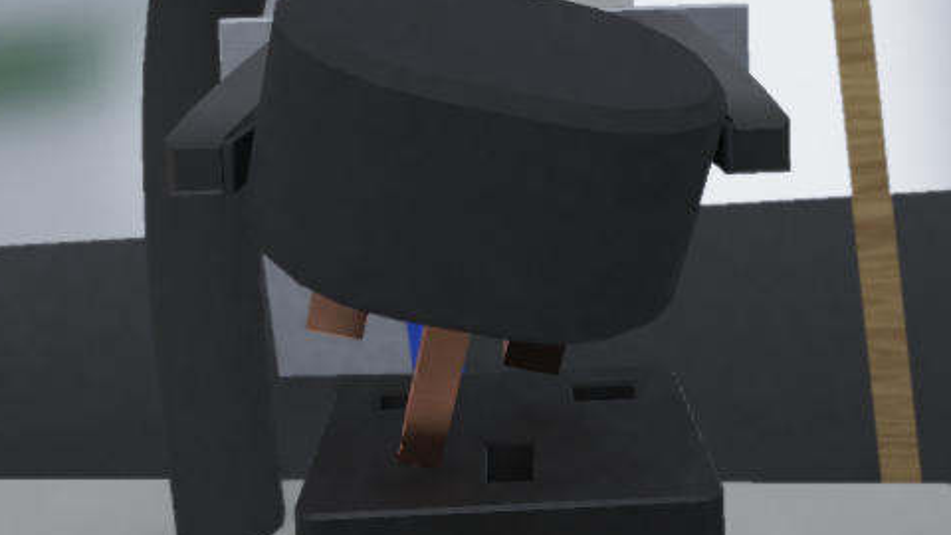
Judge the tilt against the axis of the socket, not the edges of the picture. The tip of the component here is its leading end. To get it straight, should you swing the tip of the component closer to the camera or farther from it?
closer
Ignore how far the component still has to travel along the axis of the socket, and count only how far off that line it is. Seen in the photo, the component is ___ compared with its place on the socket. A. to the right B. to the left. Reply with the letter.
B
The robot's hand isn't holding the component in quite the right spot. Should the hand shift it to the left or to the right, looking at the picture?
It should shift it to the right.
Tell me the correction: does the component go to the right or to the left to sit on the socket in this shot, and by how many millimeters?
To the right, 8.4 millimeters
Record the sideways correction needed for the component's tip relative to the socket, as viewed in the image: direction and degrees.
Right, 13°
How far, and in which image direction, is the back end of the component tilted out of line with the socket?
13° to the right
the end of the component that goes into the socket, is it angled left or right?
left
